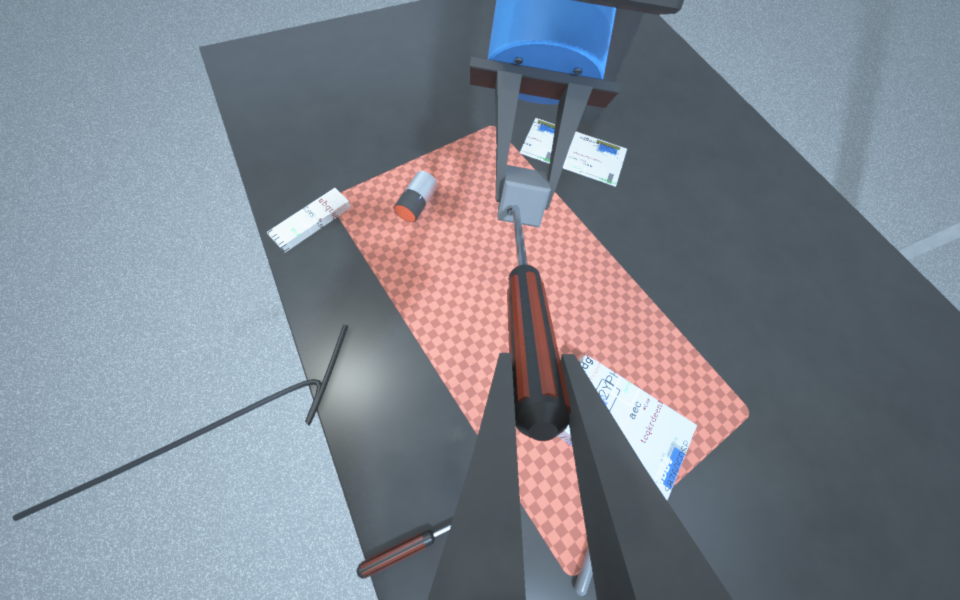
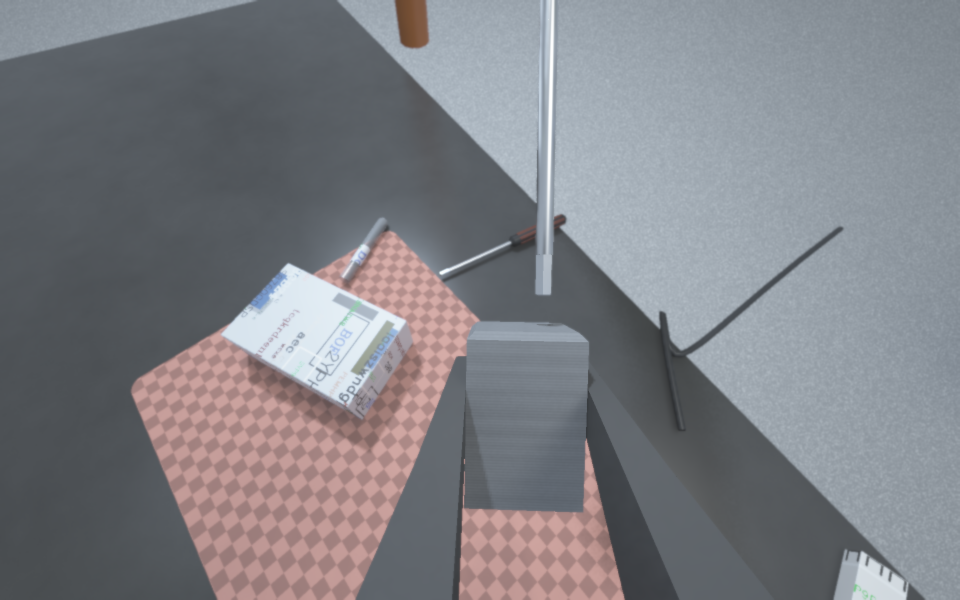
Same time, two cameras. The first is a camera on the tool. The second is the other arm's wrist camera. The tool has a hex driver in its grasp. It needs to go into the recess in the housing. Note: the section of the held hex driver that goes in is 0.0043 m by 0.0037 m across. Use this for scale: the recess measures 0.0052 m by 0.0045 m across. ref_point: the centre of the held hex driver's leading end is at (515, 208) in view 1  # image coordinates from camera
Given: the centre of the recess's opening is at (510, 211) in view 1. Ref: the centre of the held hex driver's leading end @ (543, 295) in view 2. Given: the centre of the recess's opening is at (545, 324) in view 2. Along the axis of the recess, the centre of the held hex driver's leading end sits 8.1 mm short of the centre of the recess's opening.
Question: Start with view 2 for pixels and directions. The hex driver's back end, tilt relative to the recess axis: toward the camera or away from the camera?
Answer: toward
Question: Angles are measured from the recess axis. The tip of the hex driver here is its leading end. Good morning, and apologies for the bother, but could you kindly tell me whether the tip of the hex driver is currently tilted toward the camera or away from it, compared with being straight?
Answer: Away
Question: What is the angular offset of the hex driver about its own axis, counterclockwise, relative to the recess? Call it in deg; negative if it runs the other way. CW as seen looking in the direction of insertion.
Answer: -12.2
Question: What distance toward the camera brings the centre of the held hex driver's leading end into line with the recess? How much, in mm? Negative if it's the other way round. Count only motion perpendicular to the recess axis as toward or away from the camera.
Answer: -5.9
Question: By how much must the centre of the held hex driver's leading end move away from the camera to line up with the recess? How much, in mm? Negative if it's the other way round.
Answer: 5.9
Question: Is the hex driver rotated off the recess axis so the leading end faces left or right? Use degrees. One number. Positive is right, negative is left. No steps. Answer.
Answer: 0.4
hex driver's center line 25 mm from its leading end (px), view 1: (517, 222)
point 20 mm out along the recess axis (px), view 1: (510, 224)
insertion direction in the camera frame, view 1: [0.07, -0.56, 0.83]
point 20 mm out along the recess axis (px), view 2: (547, 249)
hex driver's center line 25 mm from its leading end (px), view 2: (545, 193)
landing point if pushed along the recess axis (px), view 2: (542, 327)
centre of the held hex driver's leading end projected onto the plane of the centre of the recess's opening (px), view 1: (515, 203)
